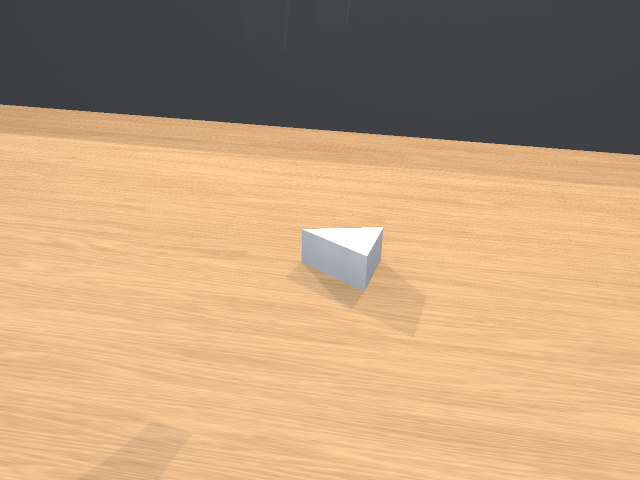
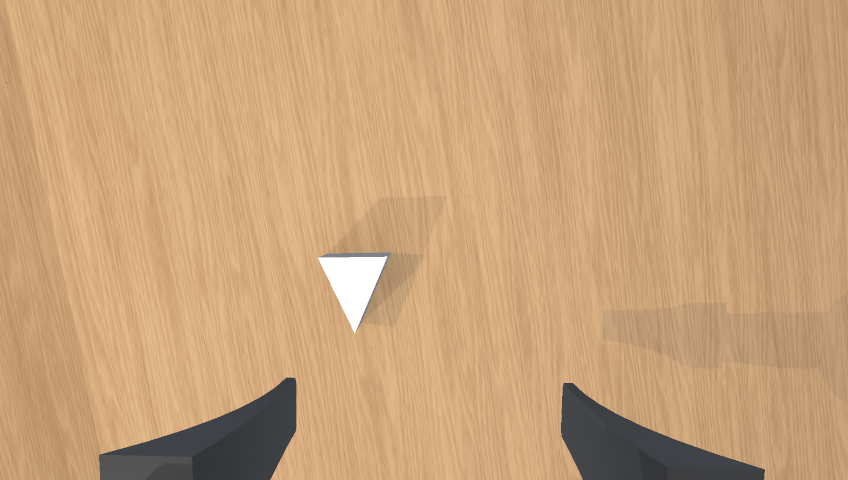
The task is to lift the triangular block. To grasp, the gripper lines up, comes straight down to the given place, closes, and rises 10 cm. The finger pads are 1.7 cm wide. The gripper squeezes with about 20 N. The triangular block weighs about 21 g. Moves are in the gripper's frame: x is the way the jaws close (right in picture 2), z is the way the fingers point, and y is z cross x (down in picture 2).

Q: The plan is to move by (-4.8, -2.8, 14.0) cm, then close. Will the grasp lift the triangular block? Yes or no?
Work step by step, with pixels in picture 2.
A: Open fingertips: (291, 259) and (420, 261)
Their height above the table: 0.7 cm
Way in: clear.
The fingers overlap it by 1.7 cm from their tips.
Width at the pads: 4.1 cm
Once gripped, the pads press on it head-on.
Weight: about 21 g
Center of mass: (356, 279), 1.2 cm horizontally from the middle of where it's gripped
The pads can hold that.
Answer: Yes
